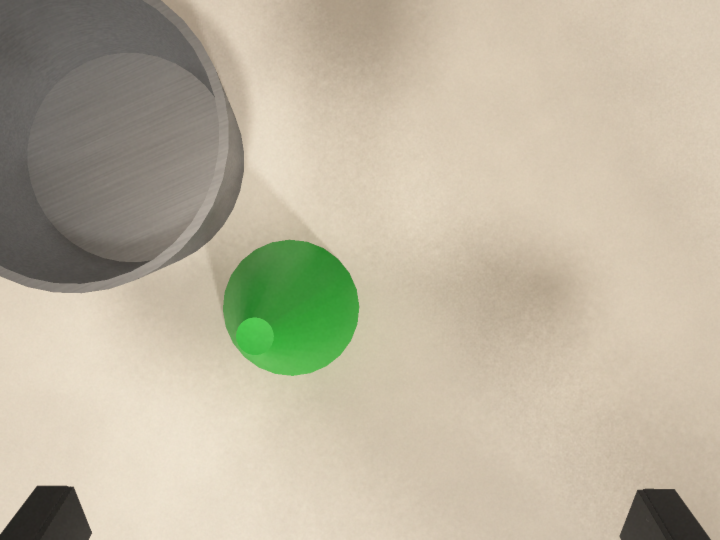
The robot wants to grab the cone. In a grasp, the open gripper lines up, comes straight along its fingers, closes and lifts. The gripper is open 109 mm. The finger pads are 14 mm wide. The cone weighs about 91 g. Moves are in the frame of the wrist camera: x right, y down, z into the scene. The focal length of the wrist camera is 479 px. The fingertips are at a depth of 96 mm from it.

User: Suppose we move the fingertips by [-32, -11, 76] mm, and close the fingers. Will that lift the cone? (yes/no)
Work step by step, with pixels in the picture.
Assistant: Open fingertips: [116, 372] and [420, 373]
Their height above the table: 57 mm
Way in: clear.
The fingers overlap it by 2 mm from their tips.
They only catch its edge, so the first finger pushes it aside.
Answer: no
